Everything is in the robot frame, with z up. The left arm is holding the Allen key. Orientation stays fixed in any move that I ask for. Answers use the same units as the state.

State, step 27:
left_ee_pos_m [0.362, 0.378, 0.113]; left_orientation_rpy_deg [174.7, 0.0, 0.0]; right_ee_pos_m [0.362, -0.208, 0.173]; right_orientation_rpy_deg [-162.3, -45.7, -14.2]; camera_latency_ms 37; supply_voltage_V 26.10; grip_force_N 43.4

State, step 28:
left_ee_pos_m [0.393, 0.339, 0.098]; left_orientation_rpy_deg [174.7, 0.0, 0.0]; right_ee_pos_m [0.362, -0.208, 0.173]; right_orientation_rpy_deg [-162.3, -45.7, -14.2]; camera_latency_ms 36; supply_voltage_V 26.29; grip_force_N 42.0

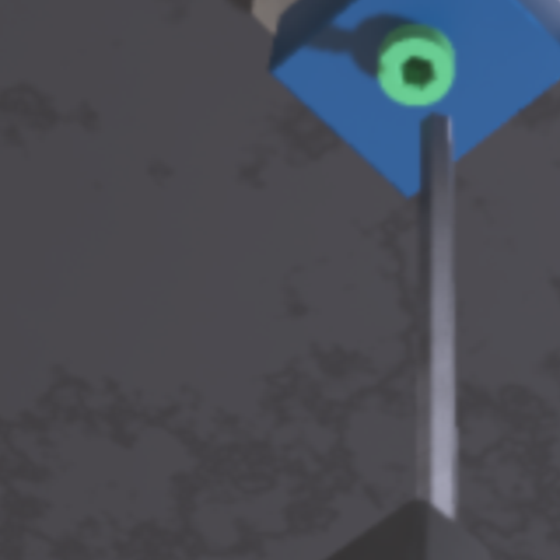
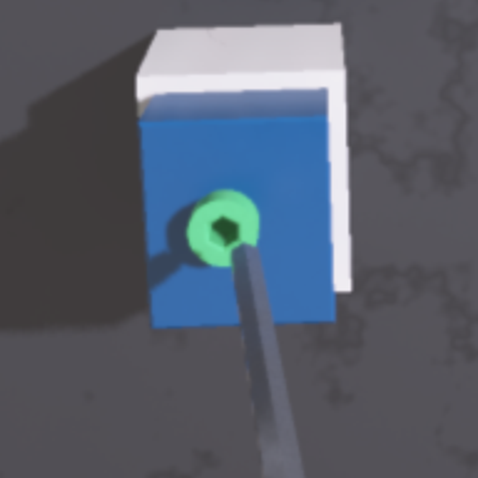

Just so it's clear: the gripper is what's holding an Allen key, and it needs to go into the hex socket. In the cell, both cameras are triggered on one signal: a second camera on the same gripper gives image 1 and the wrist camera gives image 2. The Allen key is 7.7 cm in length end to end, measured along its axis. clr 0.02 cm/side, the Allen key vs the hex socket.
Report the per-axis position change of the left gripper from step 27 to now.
[0.031, -0.039, -0.015]

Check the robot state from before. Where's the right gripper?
[0.362, -0.208, 0.173]
